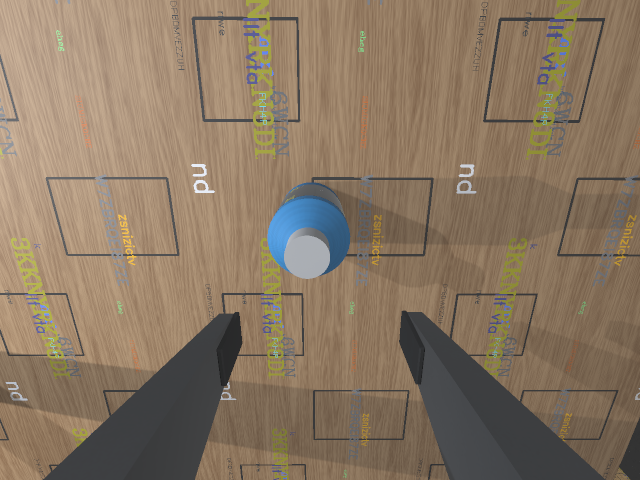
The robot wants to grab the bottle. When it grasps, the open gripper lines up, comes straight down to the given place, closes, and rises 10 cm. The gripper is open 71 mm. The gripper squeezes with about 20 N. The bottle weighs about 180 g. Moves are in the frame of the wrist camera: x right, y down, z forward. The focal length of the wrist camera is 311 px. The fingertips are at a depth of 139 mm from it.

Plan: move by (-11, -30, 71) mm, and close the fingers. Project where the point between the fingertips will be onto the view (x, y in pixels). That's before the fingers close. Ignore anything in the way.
(304, 252)

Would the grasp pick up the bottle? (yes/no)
yes
